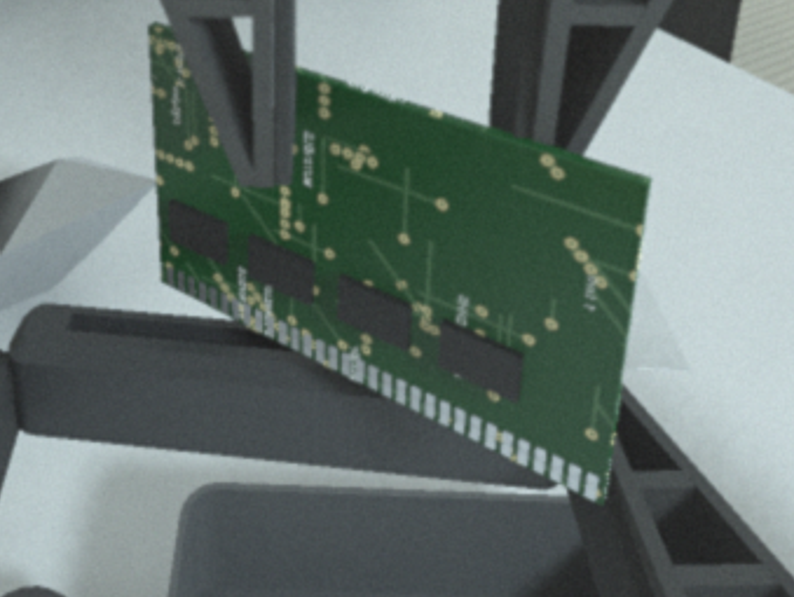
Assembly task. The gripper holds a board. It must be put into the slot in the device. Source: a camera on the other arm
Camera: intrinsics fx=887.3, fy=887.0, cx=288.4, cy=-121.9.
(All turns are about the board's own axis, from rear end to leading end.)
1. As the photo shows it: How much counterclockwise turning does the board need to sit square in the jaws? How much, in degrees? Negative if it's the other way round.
30

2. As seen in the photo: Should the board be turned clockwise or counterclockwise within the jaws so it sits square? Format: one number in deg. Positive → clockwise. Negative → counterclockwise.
-30

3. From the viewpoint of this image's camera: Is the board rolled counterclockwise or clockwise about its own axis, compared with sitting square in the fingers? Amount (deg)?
Clockwise, 30°

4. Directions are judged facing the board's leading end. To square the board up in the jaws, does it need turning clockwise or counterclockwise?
Clockwise
